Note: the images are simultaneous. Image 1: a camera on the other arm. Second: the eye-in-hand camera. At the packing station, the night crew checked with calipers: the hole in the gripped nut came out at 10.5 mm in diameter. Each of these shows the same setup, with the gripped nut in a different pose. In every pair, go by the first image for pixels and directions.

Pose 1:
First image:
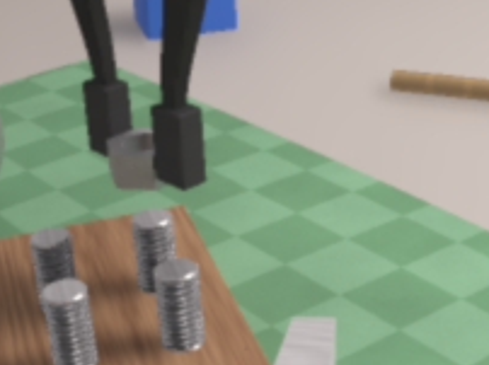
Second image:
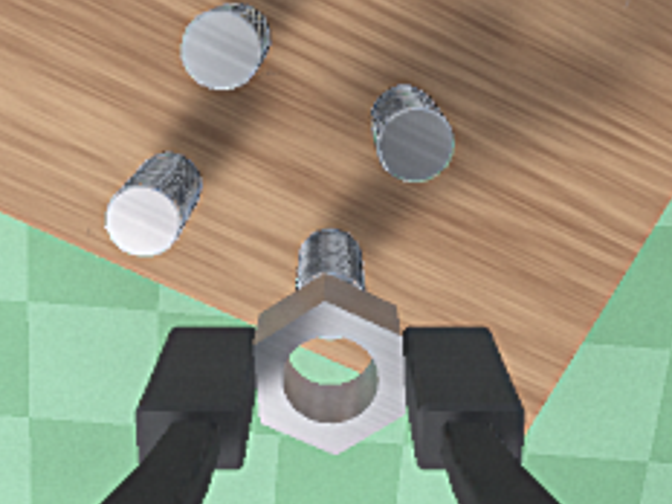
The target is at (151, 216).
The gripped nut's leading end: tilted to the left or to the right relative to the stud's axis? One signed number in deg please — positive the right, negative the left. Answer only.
0
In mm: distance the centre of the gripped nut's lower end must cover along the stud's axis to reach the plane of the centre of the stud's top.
11 mm

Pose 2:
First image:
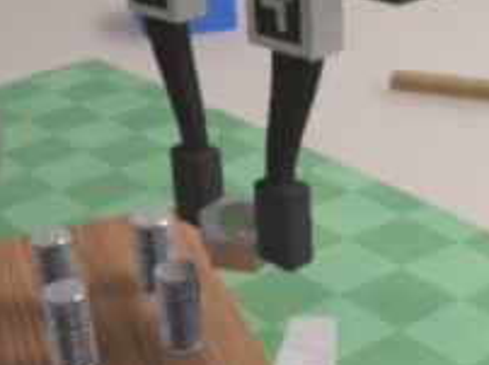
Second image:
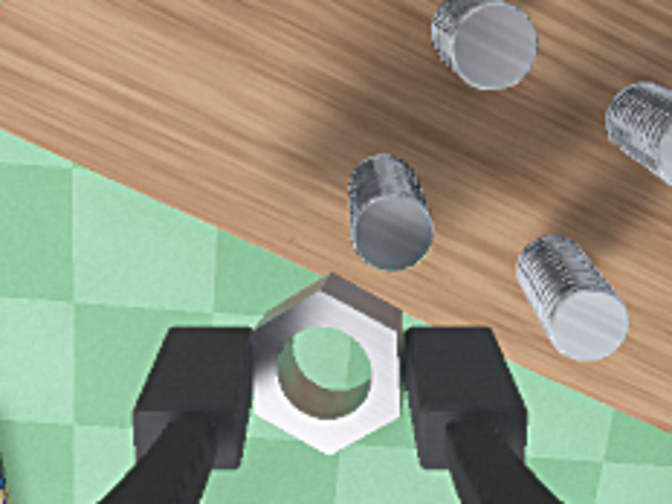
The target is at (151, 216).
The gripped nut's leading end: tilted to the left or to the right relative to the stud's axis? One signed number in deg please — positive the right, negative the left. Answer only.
1
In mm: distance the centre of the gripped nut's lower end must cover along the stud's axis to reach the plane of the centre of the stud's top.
2 mm

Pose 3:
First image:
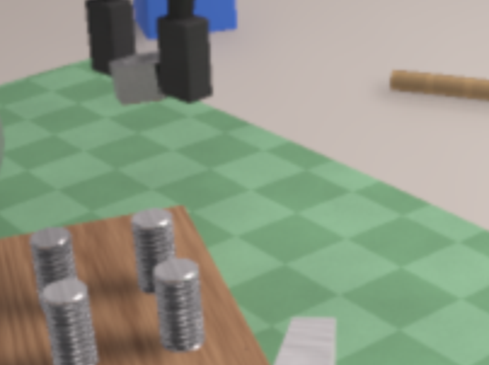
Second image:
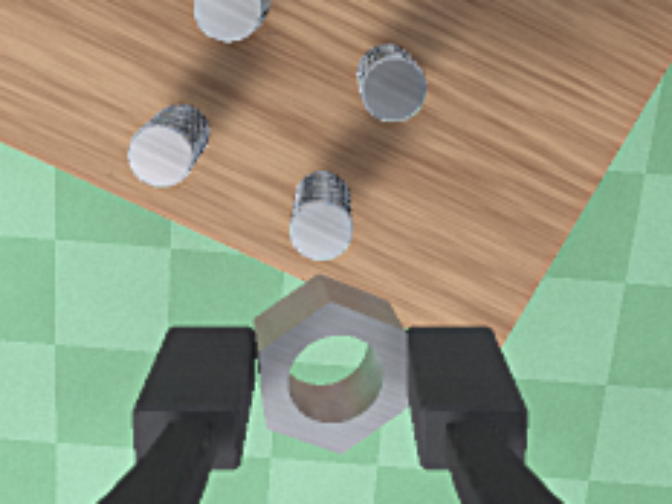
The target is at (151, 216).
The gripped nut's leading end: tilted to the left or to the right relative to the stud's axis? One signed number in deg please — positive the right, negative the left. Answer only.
5
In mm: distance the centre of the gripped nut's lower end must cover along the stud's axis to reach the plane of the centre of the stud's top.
29 mm
